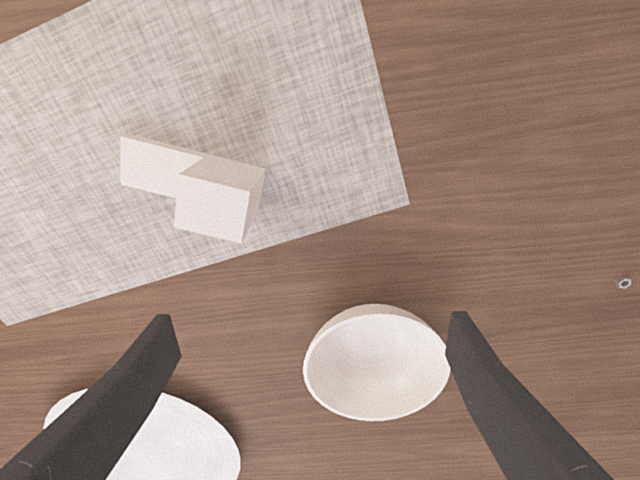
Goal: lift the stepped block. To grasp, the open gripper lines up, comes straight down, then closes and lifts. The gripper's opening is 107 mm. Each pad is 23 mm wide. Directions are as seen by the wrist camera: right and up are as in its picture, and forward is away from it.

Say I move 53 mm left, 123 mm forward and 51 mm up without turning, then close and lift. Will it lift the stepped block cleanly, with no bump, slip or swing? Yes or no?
Yes

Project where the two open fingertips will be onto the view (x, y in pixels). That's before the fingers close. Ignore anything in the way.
[175, 224] and [315, 221]
